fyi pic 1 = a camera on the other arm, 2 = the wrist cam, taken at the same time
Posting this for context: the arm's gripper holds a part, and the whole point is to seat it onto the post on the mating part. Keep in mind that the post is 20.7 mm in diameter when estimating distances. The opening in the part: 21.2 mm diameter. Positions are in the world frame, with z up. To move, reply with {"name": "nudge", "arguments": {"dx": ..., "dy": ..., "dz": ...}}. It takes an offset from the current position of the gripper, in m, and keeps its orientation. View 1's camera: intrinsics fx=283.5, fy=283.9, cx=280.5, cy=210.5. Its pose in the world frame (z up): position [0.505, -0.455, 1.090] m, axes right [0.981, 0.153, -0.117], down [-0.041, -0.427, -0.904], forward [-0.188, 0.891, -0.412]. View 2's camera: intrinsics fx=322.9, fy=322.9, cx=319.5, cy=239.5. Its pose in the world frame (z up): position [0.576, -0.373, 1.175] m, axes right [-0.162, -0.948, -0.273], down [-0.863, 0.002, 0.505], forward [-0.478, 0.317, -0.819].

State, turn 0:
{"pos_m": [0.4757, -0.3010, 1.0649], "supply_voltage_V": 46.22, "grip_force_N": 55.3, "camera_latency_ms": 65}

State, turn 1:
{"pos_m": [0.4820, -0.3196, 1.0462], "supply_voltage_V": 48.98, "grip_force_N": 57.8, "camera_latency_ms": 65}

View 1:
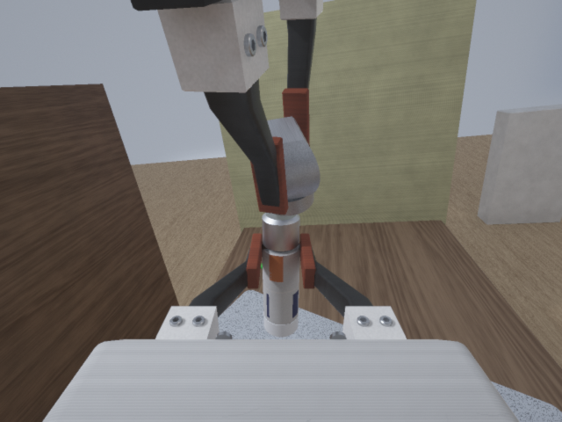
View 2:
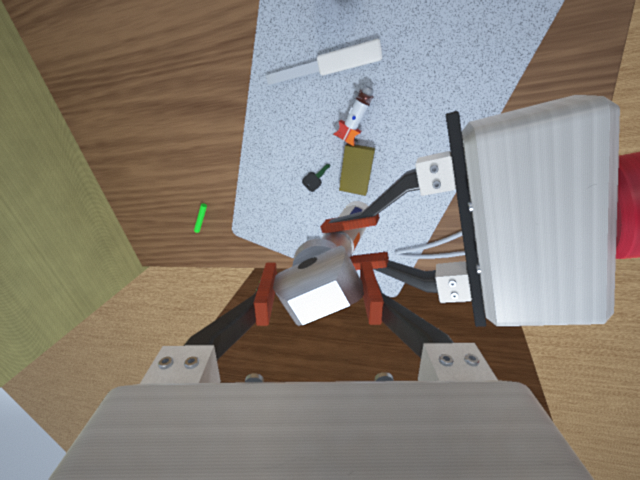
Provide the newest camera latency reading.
65 ms

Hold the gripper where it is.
{"name": "nudge", "arguments": {"dx": 0.0000, "dy": 0.0000, "dz": 0.0000}}
